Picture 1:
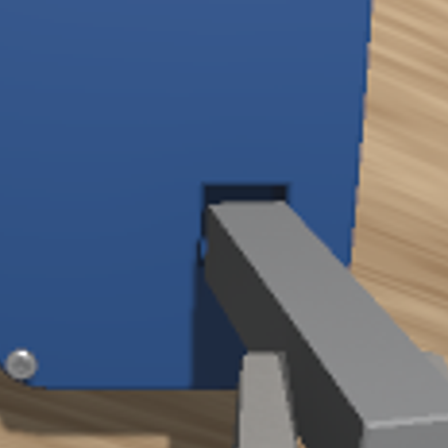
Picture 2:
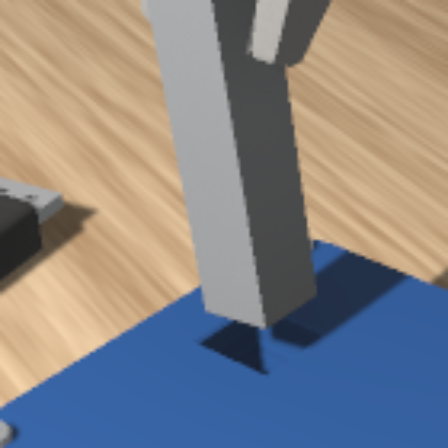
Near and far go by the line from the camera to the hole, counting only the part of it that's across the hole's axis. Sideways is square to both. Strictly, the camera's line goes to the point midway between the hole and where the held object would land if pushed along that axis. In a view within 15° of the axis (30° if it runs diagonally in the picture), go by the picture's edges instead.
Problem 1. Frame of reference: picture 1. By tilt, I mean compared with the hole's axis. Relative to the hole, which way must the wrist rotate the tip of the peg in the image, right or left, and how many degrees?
Right, 7.5 degrees
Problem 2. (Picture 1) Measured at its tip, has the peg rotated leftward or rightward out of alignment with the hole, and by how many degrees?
Leftward, 7.5°
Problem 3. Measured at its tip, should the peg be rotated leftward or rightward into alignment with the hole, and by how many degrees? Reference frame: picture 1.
Rightward, 7.5°
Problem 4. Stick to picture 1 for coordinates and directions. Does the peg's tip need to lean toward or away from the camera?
It needs to lean away from the camera.
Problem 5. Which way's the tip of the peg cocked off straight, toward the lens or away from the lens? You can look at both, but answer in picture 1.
Toward
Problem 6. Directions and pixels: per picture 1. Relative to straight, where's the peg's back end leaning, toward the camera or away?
It's leaning away from the camera.
